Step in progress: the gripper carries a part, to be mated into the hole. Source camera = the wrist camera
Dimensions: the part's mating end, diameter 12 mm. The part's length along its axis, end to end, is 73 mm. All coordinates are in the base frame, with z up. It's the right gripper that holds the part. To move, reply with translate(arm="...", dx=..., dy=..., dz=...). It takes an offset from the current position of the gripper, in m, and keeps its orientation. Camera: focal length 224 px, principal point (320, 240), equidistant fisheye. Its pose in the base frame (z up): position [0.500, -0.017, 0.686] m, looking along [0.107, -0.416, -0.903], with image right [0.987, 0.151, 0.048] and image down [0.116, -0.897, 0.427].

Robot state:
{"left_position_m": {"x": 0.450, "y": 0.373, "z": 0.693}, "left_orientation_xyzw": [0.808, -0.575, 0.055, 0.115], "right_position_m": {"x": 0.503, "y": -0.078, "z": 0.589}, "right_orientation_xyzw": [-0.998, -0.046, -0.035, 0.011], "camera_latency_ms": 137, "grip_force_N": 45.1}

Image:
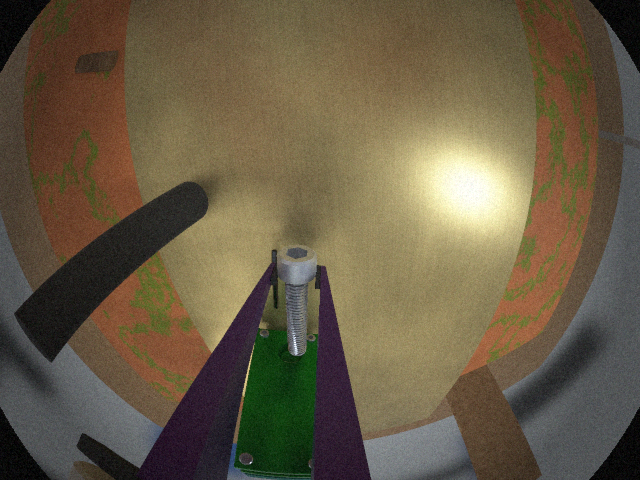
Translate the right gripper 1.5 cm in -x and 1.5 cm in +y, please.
translate(arm="right", dx=-0.015, dy=0.015, dz=0.000)

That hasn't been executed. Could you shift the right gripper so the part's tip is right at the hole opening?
translate(arm="right", dx=-0.004, dy=-0.001, dz=0.003)
